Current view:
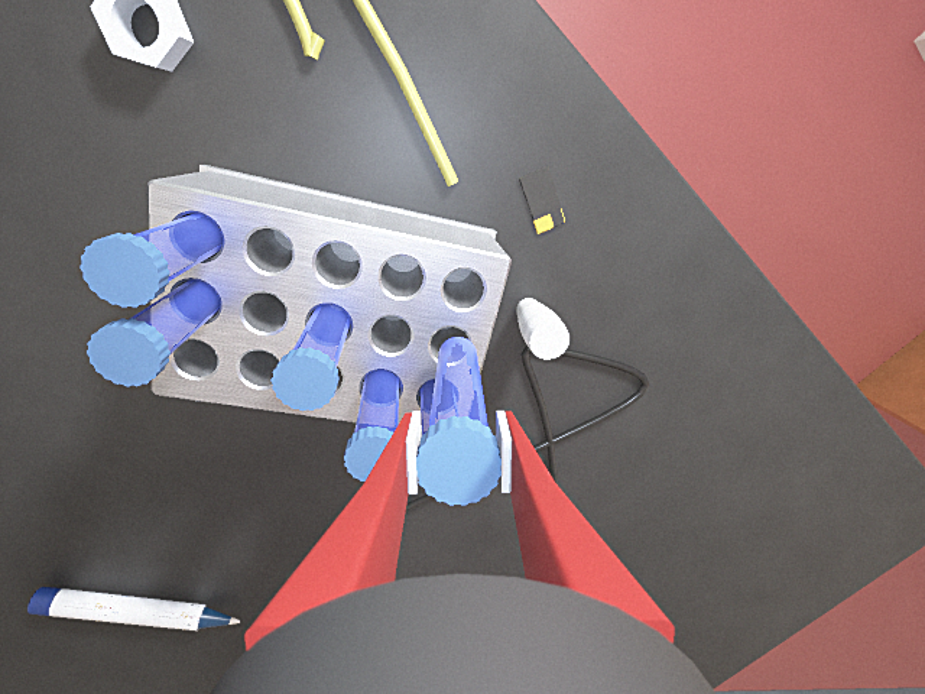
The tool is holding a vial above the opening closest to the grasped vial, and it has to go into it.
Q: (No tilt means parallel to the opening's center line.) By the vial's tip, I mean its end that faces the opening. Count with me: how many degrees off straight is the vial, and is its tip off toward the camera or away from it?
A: 10 degrees, away from the camera.

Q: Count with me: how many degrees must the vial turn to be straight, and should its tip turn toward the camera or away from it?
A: 10 degrees, toward the camera.

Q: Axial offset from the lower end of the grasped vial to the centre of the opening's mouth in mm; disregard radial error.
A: 11.4 mm

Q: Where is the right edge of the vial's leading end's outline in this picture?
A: (474, 351)

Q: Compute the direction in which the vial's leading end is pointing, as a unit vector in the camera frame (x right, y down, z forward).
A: [-0.01, -0.26, 0.97]

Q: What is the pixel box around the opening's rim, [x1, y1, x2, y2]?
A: [430, 327, 469, 363]

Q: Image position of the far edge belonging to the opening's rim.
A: (453, 363)

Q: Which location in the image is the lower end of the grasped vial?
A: (457, 355)

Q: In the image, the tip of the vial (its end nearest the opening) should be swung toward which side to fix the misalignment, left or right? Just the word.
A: left

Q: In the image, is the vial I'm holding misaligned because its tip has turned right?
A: Yes

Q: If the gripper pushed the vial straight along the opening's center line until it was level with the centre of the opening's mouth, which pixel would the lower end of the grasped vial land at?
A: (455, 345)

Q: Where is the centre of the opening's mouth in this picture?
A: (450, 346)
